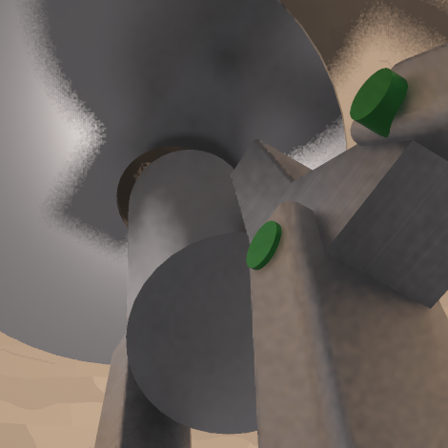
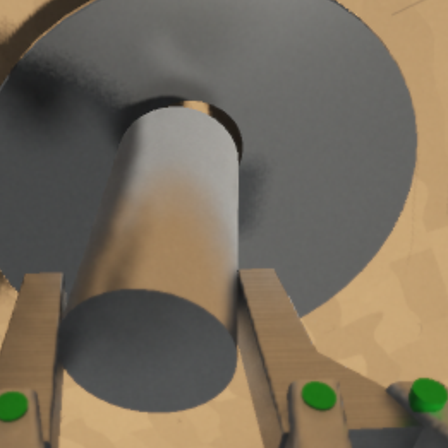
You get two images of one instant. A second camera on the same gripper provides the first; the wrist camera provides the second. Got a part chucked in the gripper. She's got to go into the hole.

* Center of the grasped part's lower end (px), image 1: [188, 208]
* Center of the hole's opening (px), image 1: [173, 199]
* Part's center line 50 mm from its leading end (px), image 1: [224, 303]
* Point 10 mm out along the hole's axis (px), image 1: [171, 218]
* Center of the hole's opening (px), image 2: [185, 154]
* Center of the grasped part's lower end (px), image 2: [177, 163]
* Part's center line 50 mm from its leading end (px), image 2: [152, 312]
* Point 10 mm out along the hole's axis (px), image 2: [191, 176]
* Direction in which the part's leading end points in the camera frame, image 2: [0.12, -0.62, 0.78]
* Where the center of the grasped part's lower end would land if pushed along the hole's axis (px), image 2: [172, 145]
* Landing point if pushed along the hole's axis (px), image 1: [188, 194]

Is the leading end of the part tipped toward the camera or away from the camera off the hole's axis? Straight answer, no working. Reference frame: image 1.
Away

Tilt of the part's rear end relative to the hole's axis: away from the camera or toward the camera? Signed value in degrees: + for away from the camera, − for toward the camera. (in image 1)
-11

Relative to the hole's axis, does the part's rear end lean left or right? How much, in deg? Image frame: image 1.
Right, 6 deg

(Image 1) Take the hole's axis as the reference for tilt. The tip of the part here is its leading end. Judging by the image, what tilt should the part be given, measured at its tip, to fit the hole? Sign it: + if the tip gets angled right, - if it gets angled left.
6°

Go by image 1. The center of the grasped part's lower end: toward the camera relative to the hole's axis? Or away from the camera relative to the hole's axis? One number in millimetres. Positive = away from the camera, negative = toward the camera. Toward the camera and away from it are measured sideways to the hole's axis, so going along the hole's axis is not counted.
-2

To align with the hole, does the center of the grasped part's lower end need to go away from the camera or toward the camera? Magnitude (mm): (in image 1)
Away, 2 mm
